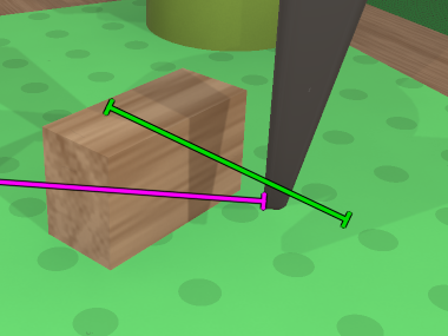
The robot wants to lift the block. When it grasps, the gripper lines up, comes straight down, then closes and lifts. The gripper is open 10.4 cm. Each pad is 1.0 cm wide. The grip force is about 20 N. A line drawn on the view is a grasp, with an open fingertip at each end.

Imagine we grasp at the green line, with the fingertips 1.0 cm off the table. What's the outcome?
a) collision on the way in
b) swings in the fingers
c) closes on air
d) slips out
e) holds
e
